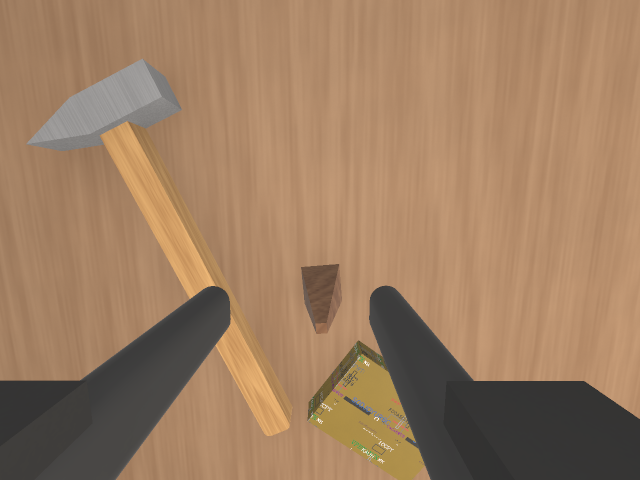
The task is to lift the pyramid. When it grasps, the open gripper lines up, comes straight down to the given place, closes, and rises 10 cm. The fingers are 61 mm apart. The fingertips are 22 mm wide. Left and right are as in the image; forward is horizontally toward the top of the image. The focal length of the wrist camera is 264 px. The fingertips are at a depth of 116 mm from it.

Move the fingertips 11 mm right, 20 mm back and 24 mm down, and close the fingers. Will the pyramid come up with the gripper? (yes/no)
yes

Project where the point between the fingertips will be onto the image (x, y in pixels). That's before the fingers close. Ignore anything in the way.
[323, 327]

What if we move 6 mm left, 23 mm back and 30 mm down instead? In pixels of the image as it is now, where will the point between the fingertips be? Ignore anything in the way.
[293, 326]

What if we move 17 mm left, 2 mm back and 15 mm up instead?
[253, 328]

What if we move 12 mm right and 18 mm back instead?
[327, 347]

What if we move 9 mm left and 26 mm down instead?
[287, 289]

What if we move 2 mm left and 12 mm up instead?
[292, 322]

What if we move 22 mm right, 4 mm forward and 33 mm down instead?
[342, 279]

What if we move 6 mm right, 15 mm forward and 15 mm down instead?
[313, 267]
